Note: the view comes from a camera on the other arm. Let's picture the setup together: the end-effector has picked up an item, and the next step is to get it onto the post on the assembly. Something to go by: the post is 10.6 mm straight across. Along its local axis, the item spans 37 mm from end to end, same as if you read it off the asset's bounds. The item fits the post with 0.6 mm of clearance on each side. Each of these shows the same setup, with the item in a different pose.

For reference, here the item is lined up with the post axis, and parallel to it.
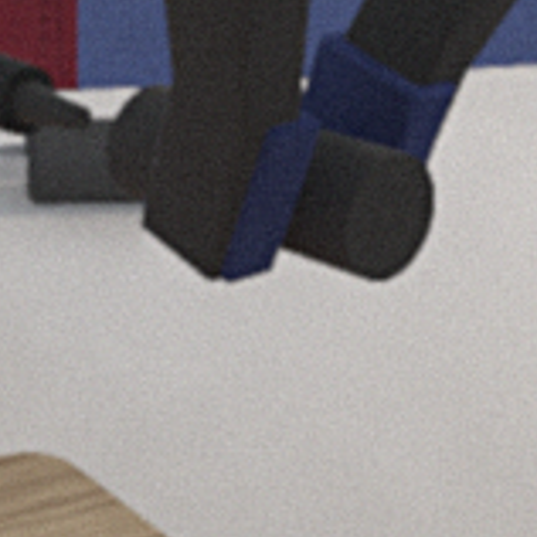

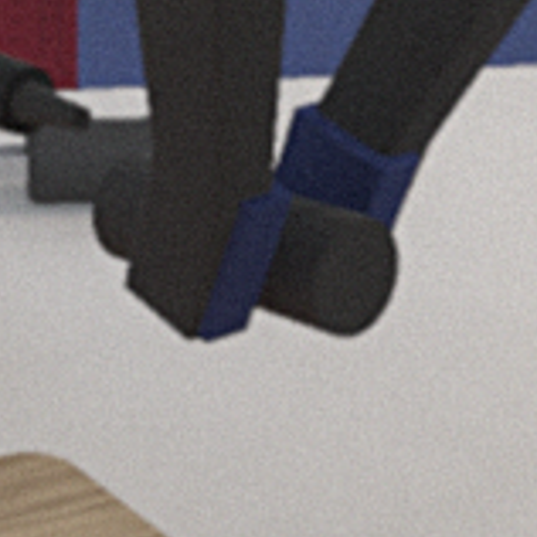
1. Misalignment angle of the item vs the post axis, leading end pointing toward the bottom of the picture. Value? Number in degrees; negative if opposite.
2
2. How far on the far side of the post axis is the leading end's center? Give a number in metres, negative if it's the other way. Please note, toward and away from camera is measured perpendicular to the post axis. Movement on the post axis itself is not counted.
0.0108

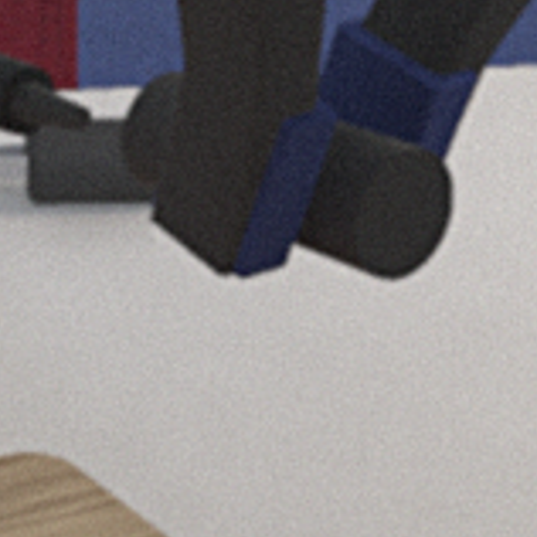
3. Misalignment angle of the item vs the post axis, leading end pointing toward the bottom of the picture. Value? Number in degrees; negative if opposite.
-2
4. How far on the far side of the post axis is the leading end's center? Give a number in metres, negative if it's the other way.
-0.0034

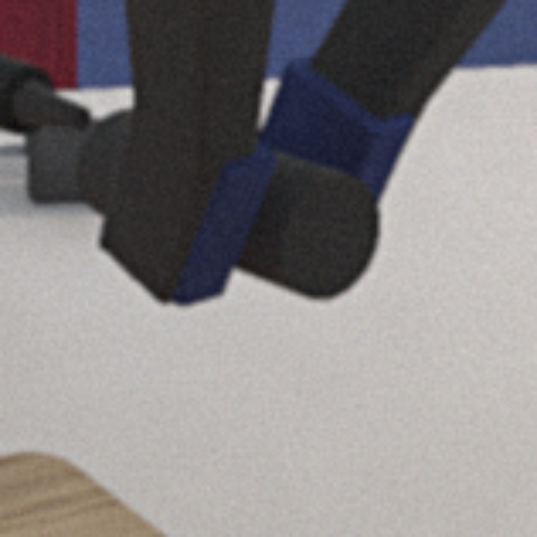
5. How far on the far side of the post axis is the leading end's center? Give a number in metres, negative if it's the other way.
0.0023

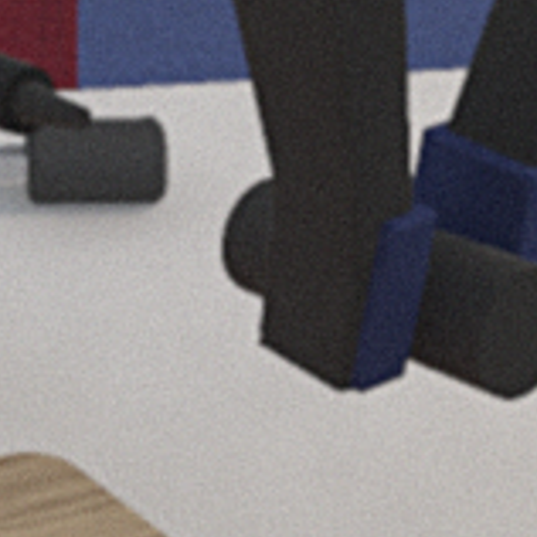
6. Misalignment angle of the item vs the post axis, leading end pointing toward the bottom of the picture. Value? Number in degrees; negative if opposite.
-1
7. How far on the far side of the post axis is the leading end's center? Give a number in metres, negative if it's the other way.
0.0058

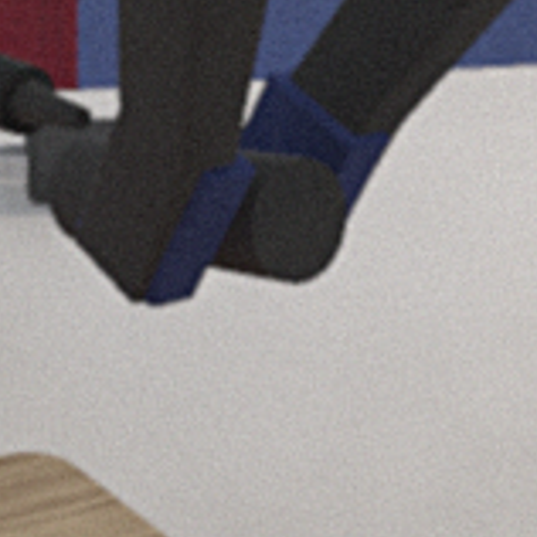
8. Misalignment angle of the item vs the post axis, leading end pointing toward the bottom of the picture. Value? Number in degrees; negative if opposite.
7
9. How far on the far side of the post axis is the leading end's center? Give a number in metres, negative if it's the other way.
0.0042

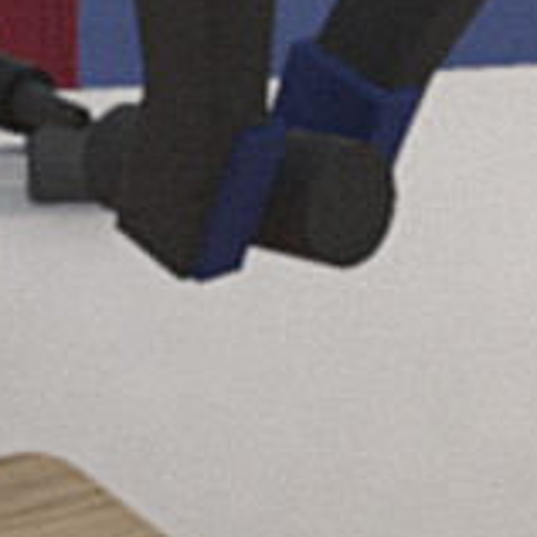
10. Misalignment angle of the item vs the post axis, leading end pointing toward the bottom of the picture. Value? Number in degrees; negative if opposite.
5
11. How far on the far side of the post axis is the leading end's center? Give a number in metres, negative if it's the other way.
0.0031

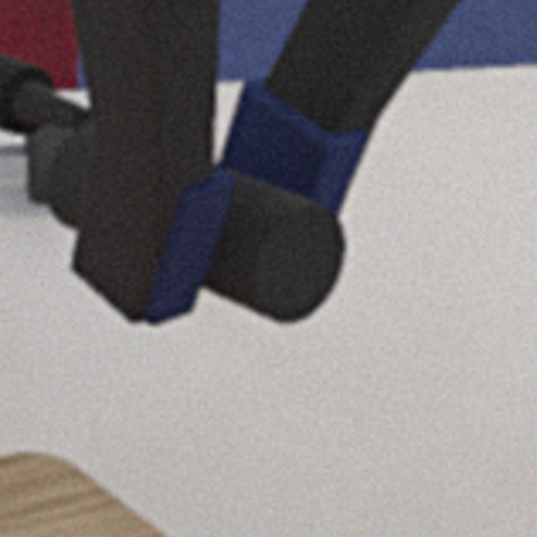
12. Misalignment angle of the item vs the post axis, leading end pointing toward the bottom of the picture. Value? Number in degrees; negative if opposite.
-2
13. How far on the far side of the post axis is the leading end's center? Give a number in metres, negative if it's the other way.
0.0036
